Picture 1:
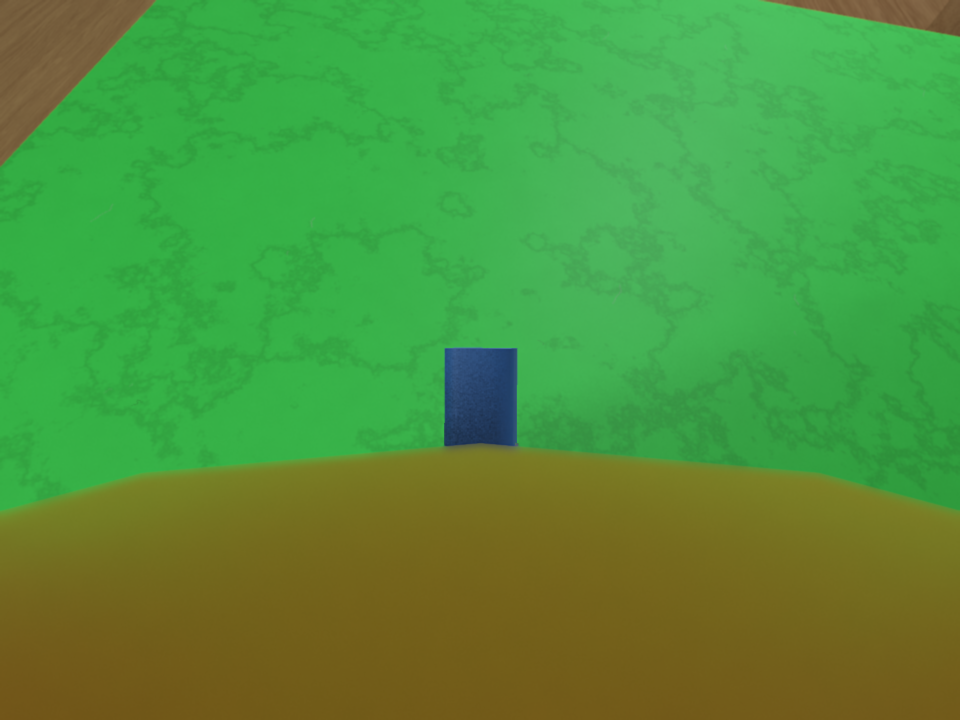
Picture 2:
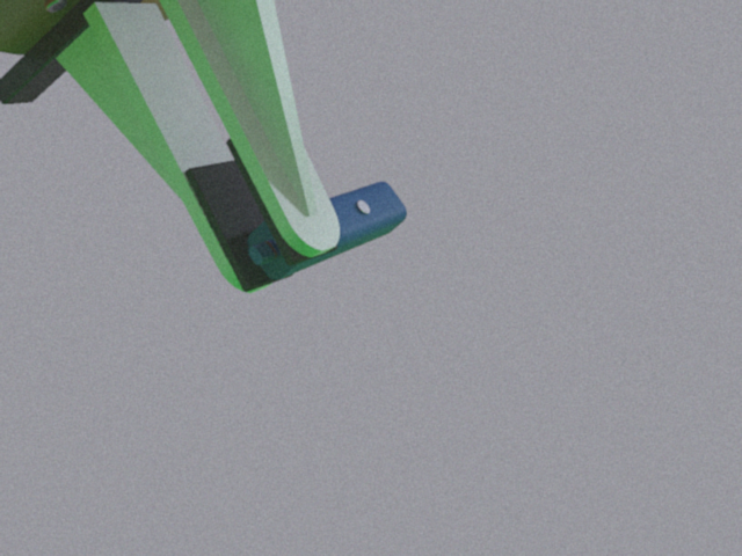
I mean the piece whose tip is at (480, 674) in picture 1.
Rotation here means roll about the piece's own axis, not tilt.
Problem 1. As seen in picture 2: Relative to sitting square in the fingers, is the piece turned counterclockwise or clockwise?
Counterclockwise
